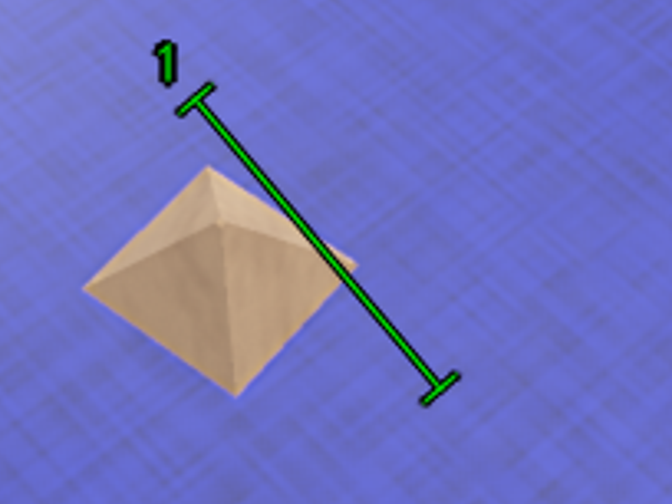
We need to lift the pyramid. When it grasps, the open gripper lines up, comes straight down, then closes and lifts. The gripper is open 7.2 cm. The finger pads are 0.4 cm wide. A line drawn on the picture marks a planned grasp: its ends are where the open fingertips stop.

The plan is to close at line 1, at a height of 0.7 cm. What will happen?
It slips out of the fingers as they lift.
